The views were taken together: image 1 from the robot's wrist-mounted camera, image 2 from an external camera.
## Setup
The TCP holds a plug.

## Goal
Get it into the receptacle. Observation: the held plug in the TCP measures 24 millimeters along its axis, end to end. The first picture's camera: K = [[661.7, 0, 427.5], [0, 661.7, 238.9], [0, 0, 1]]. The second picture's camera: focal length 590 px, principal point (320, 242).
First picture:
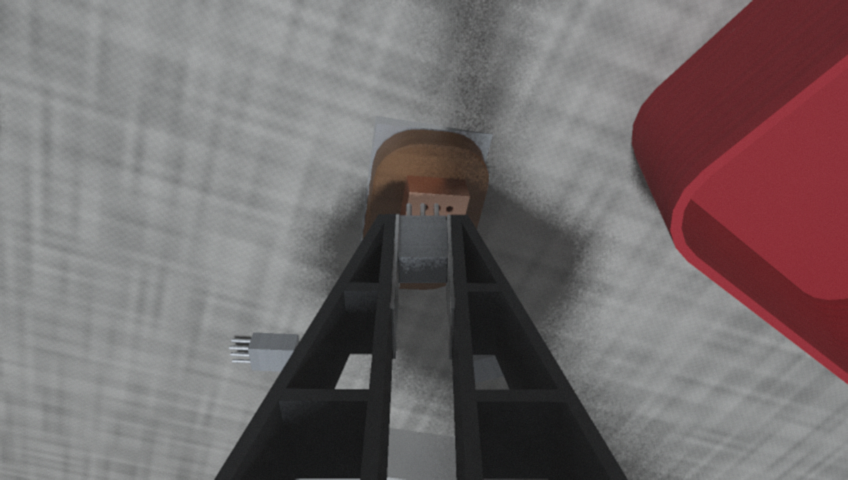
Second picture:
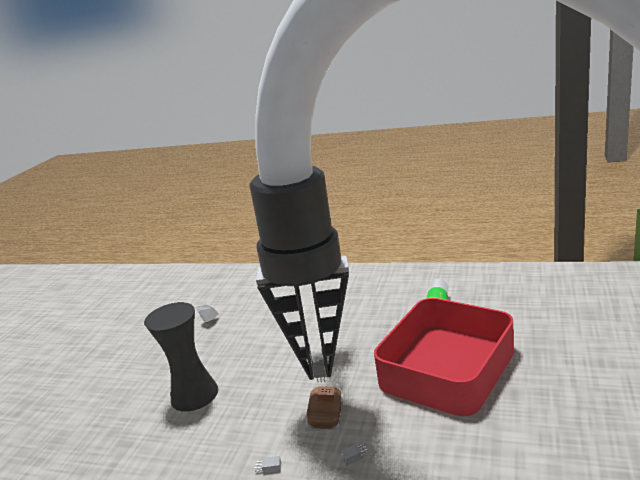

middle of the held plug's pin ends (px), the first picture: (422, 210)
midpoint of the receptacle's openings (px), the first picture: (435, 213)
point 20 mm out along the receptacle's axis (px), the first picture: (445, 260)
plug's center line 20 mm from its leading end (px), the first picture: (423, 260)
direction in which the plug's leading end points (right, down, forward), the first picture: [-0.01, -0.62, 0.78]
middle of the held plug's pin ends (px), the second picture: (321, 380)
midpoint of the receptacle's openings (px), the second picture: (326, 390)
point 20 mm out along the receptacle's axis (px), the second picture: (325, 374)
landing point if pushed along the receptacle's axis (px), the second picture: (321, 386)
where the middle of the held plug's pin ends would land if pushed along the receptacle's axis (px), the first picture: (419, 194)
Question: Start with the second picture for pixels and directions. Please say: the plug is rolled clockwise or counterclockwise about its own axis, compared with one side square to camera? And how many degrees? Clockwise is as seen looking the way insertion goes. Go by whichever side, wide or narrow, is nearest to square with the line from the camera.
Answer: Can't tell exactly from this view: probably between 15 degrees clockwise and 28 degrees counterclockwise. A closer look or another angle would help.
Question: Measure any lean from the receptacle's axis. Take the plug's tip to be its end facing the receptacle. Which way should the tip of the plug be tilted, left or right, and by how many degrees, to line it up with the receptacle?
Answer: Left, 6 degrees
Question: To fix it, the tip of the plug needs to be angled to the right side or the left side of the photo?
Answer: It needs to be angled to the left side.
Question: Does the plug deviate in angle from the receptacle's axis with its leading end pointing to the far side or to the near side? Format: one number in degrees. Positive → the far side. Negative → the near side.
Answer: -1
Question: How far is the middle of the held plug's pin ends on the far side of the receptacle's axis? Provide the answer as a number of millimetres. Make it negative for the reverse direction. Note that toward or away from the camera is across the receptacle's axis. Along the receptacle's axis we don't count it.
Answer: 6.5
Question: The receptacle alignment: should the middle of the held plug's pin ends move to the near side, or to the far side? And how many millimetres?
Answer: near side, 6.5 mm
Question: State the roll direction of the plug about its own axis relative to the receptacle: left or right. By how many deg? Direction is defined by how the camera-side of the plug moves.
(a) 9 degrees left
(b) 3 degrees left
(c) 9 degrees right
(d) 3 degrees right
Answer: c
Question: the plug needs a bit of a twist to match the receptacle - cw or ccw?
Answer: cw
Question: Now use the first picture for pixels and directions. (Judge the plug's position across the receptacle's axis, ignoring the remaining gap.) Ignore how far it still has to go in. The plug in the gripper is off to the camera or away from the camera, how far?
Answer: To the camera, 7.3 mm.
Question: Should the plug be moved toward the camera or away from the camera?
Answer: away from the camera
